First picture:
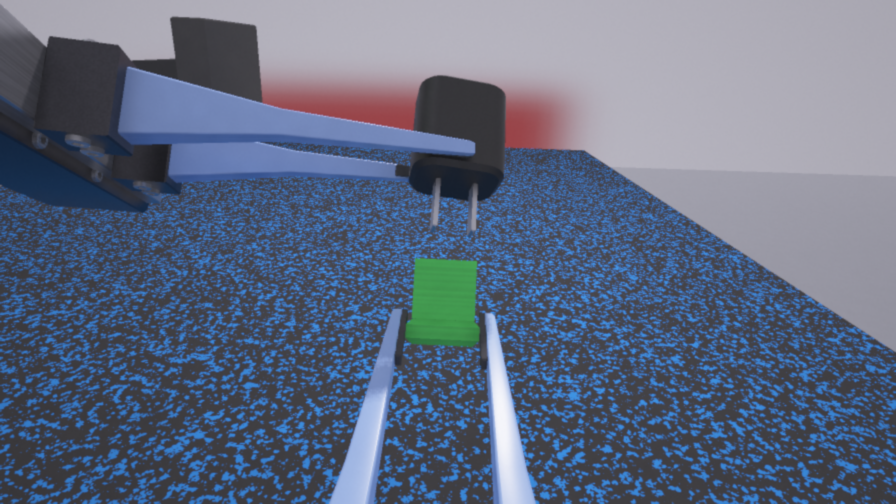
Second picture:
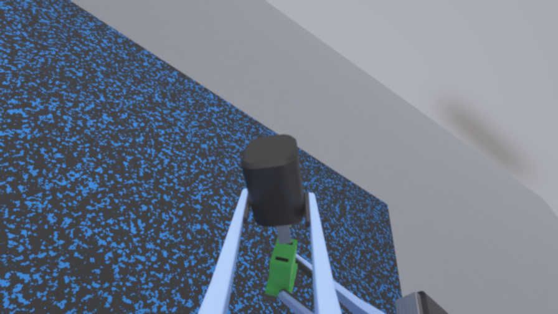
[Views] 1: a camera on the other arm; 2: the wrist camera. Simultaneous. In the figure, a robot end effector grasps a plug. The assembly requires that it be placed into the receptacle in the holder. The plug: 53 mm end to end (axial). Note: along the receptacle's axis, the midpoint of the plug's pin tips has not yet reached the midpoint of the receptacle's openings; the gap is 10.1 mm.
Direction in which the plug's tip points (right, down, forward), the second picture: [0.16, 0.88, 0.45]
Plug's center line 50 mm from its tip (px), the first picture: (459, 105)
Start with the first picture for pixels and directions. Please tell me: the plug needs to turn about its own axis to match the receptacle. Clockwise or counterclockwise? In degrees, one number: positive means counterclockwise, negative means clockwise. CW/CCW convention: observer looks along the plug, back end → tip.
-10
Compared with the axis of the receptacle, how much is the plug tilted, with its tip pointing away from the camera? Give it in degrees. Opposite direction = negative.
-12
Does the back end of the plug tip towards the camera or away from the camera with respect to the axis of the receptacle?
Away
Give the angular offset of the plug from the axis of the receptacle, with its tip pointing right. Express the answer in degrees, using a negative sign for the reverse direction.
-1
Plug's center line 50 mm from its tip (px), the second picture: (270, 153)
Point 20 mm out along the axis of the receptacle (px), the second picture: (286, 223)
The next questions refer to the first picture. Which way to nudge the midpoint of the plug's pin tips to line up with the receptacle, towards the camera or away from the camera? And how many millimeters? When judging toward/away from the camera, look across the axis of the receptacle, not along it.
0 mm
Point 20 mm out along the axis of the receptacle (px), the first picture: (448, 202)
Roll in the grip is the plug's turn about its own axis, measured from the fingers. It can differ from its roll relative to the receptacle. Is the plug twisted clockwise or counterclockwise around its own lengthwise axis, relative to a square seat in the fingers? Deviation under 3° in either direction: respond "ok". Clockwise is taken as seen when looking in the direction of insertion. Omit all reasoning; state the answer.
ok
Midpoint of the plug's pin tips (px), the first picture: (452, 231)
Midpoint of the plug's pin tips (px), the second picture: (285, 235)
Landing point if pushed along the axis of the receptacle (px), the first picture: (450, 262)
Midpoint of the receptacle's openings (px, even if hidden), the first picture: (445, 262)
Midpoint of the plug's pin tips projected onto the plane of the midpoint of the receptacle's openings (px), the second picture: (284, 248)
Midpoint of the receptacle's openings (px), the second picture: (284, 250)
